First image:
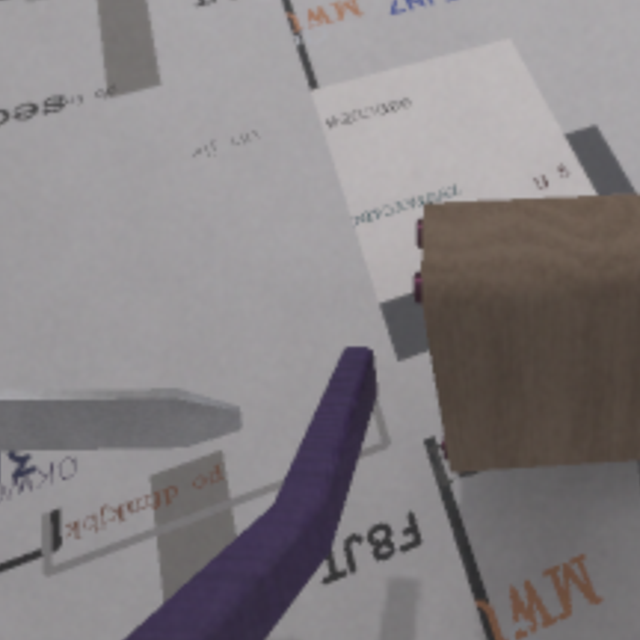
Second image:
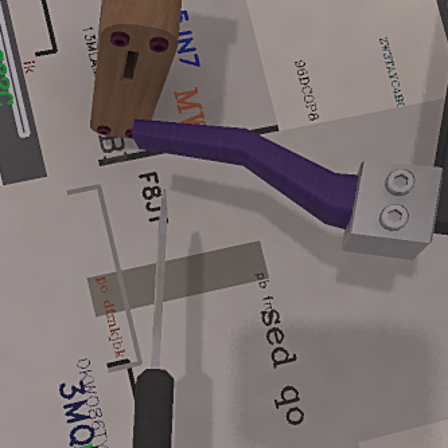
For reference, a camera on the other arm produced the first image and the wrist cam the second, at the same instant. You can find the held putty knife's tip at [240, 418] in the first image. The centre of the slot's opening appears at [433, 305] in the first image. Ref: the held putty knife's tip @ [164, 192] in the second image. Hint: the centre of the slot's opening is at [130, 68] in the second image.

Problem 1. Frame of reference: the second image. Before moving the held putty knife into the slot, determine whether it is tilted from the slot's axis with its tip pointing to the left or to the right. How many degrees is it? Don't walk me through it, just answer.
left, 2°
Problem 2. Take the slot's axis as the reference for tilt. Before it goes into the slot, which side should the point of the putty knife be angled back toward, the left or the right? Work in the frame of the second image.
It should be angled back toward the right.
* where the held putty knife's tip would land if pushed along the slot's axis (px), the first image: [435, 406]
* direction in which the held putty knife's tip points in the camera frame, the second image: [0.07, -0.97, 0.22]
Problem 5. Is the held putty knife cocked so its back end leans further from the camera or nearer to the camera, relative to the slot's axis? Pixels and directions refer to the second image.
nearer
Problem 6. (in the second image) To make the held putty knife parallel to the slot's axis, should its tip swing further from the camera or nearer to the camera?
nearer
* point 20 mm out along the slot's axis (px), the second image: [122, 145]
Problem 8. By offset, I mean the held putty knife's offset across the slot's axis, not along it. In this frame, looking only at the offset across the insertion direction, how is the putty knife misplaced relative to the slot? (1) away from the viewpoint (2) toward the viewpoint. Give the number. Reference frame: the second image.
1
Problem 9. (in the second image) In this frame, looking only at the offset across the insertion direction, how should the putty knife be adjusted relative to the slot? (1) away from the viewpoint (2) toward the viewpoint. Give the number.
2
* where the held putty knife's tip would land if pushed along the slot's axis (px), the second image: [173, 89]
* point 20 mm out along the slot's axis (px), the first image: [298, 312]
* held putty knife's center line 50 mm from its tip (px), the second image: [154, 384]
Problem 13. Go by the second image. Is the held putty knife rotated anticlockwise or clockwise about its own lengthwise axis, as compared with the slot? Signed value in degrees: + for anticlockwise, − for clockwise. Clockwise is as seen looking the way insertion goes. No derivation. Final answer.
7
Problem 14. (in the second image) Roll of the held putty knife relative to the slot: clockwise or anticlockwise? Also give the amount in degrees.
anticlockwise, 7°
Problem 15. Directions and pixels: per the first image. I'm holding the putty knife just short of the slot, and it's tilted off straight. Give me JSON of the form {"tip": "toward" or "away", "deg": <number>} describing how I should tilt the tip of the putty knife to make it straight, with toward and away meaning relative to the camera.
{"tip": "toward", "deg": 7}
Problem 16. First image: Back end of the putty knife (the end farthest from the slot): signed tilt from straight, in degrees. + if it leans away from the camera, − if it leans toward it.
-7°
